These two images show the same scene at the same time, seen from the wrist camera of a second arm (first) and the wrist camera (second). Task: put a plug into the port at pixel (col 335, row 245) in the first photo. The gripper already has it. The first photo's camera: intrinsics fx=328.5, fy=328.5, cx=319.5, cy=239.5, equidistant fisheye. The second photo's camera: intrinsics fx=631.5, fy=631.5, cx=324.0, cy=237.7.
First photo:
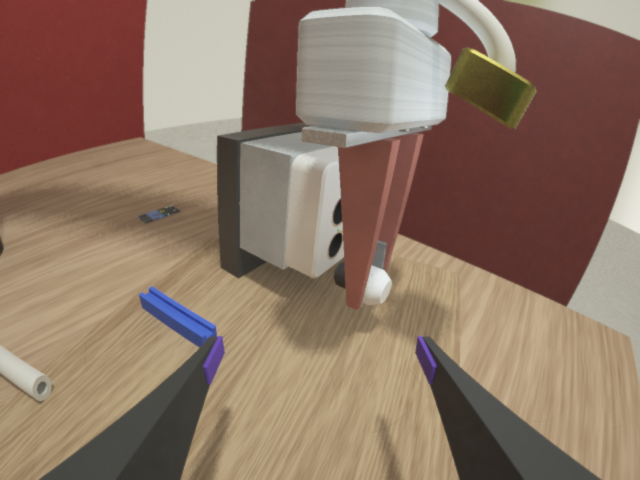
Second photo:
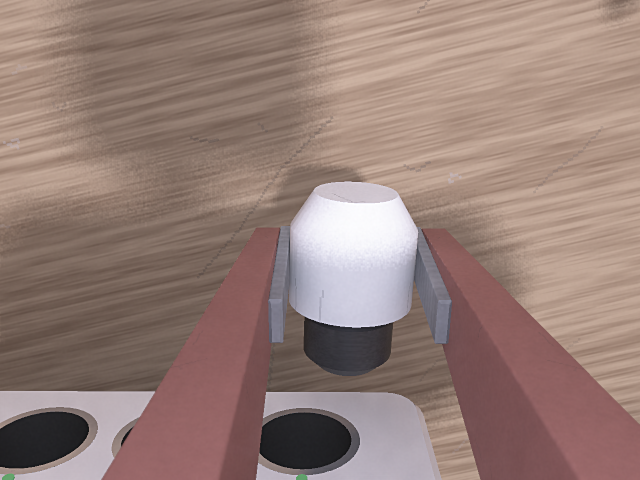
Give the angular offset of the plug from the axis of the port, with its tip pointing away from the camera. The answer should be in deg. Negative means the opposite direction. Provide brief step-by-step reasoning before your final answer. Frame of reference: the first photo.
If it were straight, the plug would be seen about 68° from end-on
It's seen about 66° from end-on
Its tail end leans 68 - 66 = 2° toward the camera, so its tip points away from the camera
Final answer: 2

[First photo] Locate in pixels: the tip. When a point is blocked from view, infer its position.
[338, 271]

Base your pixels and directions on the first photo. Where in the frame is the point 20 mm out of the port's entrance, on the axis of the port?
[360, 255]

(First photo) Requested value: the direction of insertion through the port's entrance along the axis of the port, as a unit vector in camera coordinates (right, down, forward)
[-0.82, -0.35, 0.45]

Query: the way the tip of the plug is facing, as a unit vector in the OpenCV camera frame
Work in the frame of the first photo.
[-0.81, -0.32, 0.49]

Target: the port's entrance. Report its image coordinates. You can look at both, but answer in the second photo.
[303, 438]

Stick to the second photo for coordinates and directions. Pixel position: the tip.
[346, 360]

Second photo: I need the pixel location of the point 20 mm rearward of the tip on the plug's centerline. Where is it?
[351, 271]

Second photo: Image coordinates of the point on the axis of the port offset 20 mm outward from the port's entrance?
[303, 345]

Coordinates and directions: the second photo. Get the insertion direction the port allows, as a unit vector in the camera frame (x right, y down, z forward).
[-0.01, 0.96, 0.29]

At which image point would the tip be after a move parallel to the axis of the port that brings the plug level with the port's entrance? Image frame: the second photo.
[345, 402]

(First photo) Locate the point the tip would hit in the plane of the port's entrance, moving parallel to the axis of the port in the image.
[326, 266]
